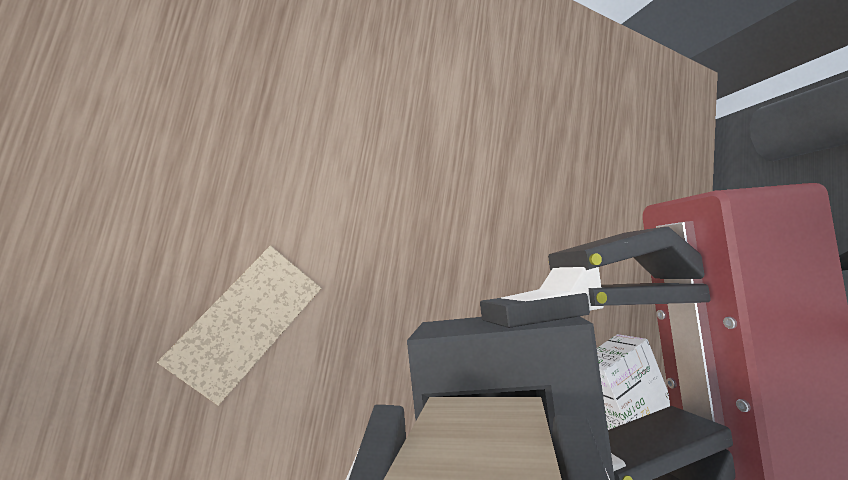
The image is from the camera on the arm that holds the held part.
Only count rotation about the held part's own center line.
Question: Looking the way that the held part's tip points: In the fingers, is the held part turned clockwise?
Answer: No

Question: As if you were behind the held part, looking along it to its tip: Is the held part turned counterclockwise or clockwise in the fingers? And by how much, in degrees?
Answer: Counterclockwise, 4.6°

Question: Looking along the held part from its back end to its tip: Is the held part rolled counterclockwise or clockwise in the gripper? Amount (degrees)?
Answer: Counterclockwise, 4.6°
